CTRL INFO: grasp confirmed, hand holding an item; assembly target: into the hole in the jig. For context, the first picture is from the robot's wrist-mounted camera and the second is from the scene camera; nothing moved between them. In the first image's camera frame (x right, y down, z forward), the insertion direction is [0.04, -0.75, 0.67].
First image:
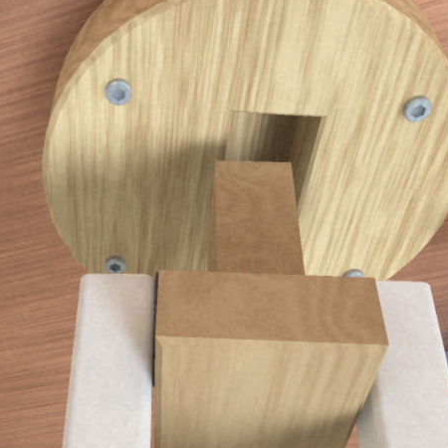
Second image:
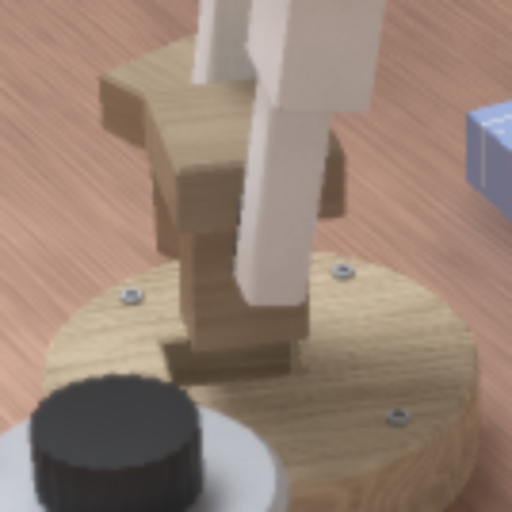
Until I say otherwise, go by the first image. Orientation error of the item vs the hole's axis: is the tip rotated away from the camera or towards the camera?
Towards
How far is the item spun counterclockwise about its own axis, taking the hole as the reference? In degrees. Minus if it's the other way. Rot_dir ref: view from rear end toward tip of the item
3
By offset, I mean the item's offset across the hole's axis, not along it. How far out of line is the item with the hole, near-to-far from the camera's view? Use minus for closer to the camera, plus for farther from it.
+1.0 mm
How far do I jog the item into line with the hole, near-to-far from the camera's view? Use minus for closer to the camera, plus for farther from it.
-1.0 mm
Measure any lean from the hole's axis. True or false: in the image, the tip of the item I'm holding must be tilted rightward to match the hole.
False
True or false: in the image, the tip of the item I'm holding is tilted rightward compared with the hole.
True
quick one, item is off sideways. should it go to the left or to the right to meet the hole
to the right
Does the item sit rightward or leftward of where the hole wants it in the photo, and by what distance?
Leftward, 4.3 mm
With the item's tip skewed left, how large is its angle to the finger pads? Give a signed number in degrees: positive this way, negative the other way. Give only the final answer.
-1
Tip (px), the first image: (246, 208)
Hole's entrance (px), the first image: (265, 172)
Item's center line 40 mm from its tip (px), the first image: (256, 384)
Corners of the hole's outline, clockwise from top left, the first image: (232, 113), (322, 119), (294, 224), (215, 220)
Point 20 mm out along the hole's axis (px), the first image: (274, 242)
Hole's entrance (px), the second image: (232, 355)
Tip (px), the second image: (244, 326)
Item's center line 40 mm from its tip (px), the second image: (243, 141)
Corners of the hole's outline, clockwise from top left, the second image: (161, 340), (288, 325), (304, 370), (173, 386)
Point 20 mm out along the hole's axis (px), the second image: (227, 265)
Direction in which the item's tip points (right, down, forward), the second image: [-0.06, 0.81, 0.58]
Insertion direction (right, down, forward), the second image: [-0.02, 0.82, 0.57]
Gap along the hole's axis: 8.7 mm
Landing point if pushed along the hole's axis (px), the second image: (246, 365)
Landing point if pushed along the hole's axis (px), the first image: (243, 180)
